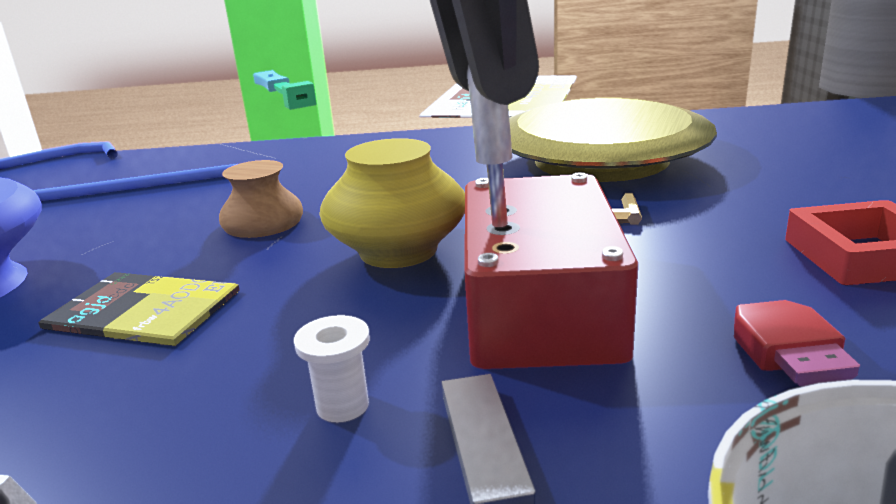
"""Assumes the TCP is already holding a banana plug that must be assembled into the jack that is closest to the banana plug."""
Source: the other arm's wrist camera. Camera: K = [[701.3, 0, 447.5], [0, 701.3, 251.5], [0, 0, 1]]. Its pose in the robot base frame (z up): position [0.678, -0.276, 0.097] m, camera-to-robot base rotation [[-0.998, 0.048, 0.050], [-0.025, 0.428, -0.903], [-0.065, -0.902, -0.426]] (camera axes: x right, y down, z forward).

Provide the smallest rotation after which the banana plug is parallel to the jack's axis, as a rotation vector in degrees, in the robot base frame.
[0, -3, 0]
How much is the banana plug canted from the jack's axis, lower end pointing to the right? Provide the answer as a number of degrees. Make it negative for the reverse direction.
3
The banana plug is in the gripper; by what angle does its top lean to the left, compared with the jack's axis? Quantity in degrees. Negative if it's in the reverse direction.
3
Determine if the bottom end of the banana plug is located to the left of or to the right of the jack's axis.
Left
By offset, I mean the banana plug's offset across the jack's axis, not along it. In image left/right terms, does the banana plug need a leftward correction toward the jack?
No
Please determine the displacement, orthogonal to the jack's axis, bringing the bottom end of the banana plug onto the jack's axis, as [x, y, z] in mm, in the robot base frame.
[-0.7, 0.8, 0.0]
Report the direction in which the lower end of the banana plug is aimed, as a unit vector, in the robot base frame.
[-0.05, 0.00, -1.00]
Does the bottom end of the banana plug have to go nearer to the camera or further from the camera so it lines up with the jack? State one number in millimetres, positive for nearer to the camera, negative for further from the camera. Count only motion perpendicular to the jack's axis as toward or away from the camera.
0.8
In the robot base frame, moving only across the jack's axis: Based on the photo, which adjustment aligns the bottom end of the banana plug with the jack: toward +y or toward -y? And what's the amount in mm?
0.8 mm +y
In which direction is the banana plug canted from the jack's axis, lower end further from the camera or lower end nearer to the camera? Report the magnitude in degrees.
0 deg
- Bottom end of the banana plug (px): (500, 226)
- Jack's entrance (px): (503, 228)
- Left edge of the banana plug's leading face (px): (494, 226)
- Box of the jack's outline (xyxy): [494, 224, 512, 231]
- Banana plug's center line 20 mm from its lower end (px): (493, 150)
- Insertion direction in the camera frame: [0.07, 0.90, 0.43]
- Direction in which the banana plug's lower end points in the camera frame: [0.11, 0.90, 0.42]
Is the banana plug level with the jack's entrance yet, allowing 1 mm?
Yes
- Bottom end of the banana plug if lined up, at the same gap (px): (503, 227)
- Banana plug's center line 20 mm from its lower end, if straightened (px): (497, 150)
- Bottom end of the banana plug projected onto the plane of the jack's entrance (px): (500, 227)
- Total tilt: 3 deg
